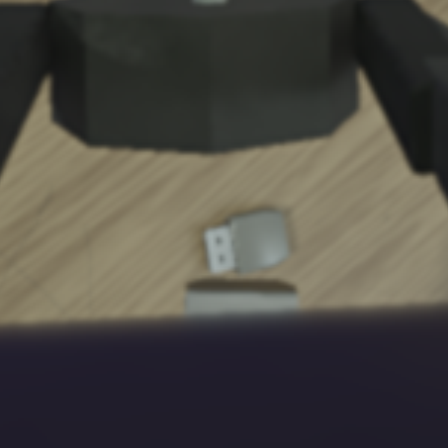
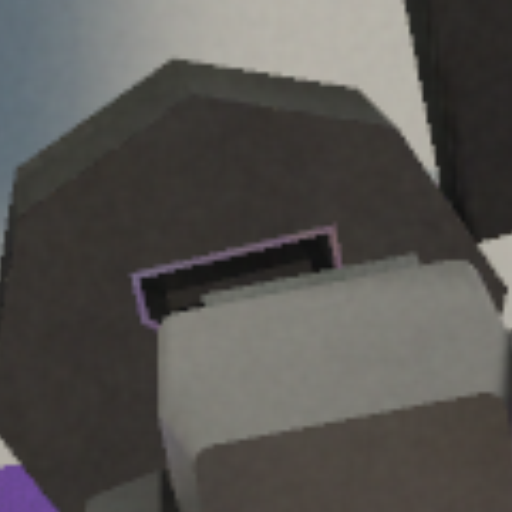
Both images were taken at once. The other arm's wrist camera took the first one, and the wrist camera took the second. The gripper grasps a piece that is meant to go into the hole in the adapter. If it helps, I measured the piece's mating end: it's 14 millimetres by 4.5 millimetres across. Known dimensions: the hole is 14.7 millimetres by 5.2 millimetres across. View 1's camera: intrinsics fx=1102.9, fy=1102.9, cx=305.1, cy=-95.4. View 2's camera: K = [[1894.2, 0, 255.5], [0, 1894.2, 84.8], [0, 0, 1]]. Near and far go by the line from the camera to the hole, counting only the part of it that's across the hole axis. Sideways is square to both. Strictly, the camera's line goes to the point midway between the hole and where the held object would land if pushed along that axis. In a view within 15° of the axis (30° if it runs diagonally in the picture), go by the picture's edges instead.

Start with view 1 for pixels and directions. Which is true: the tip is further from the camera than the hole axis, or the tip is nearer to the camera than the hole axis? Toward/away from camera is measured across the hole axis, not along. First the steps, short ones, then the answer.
View 1: tip at (241, 284), hole at (212, 124)
View 2: tip at (315, 305), hole at (241, 287)
Let g be the gap along the axis, d the offset away from view 1's camera, and s the offset to the right in view 1
s ≈ 3.4 mm
In view 1 it looks 19.9 mm out along the axis: 0.97 g - 0.23 d = 19.9
In view 2 it looks 3.0 mm out along the axis: 0.31 g + 0.94 d + 0.14 s = 3.0
Solving: g = 19.6 mm, d = -3.8 mm
So: nearer
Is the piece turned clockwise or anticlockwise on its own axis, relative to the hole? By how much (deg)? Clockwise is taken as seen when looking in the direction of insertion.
clockwise, 1°
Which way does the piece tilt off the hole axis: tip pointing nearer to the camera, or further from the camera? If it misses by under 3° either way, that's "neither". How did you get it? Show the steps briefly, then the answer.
Tip at (241, 284)
10 mm back along its center line: (235, 362)
If it were straight, that would be at (242, 363)
The difference has a component of 0.7 px further from the camera
At about 3.57 px/mm, that's 0.7 / 3.57 = 0.2 mm
Its tail end leans asin(0.2 / 10) = 1° that way, so its tip points nearer to the camera
So: neither
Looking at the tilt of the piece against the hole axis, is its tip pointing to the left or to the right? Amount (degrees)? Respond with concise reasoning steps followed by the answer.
Tip at (241, 284)
10 mm back along its center line: (235, 362)
If it were straight, that would be at (242, 363)
The difference has a component of 7.1 px to the left
At about 7.95 px/mm, that's 7.1 / 7.95 = 0.9 mm
Its tail end leans asin(0.9 / 10) = 5° that way, so its tip points to the right
So: right, 5°
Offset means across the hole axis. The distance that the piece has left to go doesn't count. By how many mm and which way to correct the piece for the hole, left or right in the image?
3.4 mm left
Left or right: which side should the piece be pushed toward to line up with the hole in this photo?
left
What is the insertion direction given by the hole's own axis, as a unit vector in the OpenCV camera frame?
[-0.01, -1.00, -0.04]
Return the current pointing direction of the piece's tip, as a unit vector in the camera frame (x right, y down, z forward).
[0.08, -1.00, -0.05]
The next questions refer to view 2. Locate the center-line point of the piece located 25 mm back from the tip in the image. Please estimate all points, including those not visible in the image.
(354, 465)
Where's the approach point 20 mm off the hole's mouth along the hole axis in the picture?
(279, 375)
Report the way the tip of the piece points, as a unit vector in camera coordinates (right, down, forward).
[-0.05, -0.22, 0.97]
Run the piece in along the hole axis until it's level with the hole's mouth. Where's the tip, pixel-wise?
(272, 228)
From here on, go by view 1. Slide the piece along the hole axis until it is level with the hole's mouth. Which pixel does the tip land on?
(239, 130)
